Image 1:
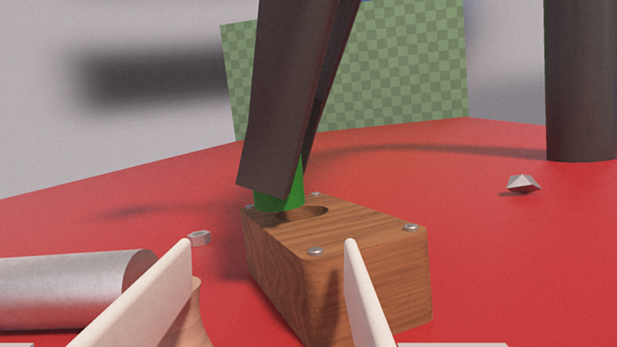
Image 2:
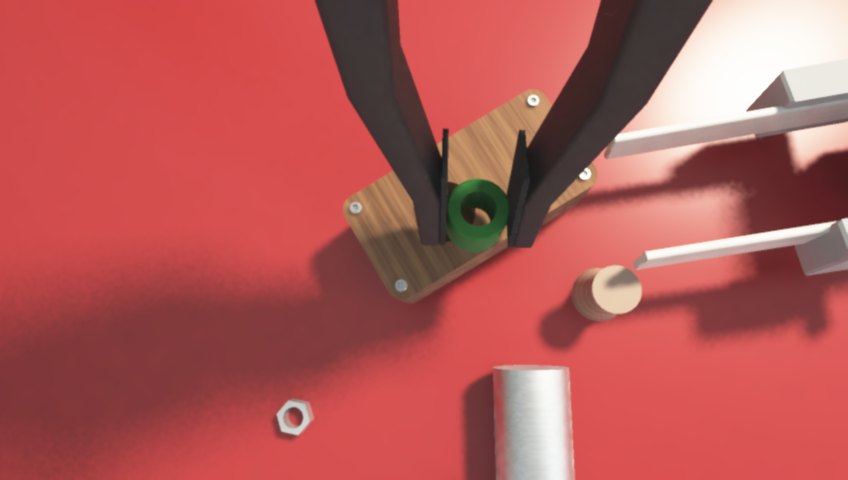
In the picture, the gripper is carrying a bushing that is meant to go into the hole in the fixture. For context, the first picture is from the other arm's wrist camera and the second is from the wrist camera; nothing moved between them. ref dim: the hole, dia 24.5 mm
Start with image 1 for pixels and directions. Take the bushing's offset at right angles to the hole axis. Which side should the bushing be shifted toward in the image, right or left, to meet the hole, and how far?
Right, 9 mm
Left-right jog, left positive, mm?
-9 mm
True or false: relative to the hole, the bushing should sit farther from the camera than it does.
True
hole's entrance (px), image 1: [301, 212]
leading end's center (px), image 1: [279, 204]
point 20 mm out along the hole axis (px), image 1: [296, 168]
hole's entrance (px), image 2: [444, 211]
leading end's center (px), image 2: [474, 223]
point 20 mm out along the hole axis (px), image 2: [441, 198]
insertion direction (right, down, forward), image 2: [0.08, 0.17, 0.98]
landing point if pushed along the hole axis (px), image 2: [473, 227]
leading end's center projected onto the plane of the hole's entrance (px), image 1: [281, 220]
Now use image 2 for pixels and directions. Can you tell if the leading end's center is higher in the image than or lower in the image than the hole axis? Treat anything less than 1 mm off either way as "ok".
lower
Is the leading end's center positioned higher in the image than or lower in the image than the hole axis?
lower
